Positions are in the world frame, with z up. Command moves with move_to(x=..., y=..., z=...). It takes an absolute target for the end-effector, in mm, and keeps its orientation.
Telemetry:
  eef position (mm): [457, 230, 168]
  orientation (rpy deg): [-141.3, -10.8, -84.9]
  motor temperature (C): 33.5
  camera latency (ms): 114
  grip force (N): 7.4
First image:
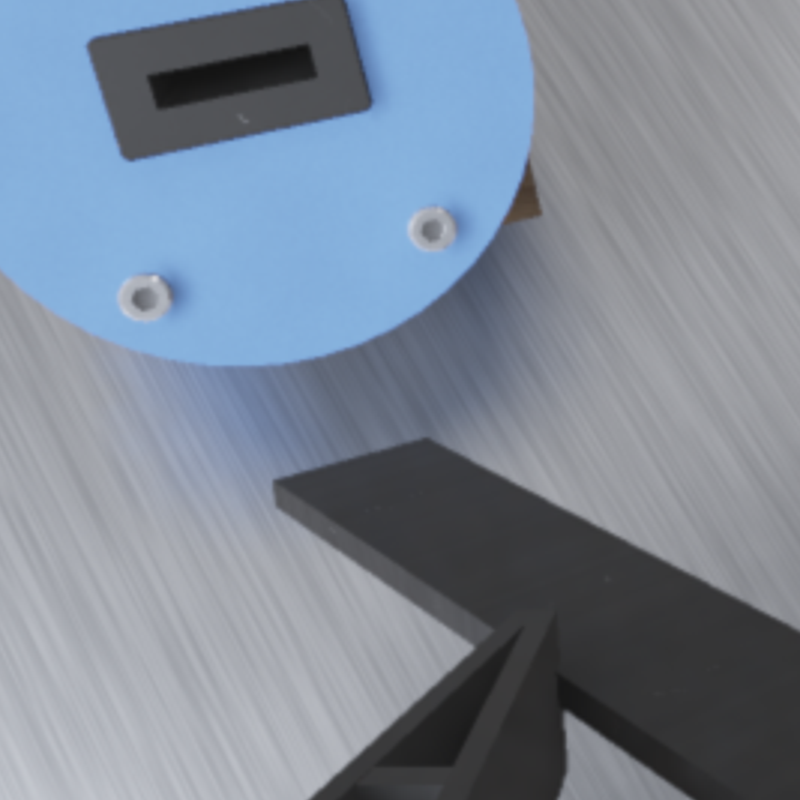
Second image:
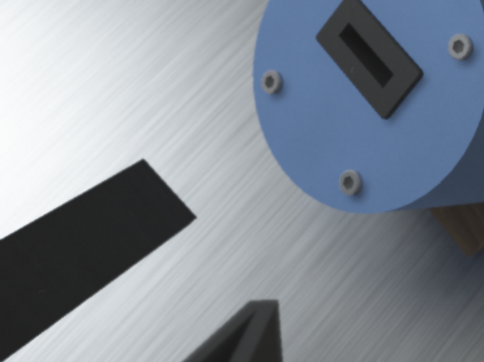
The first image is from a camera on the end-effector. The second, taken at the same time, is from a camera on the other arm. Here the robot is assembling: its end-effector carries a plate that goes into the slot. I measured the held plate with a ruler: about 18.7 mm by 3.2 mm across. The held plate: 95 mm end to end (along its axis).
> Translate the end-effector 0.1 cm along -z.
move_to(x=457, y=230, z=167)
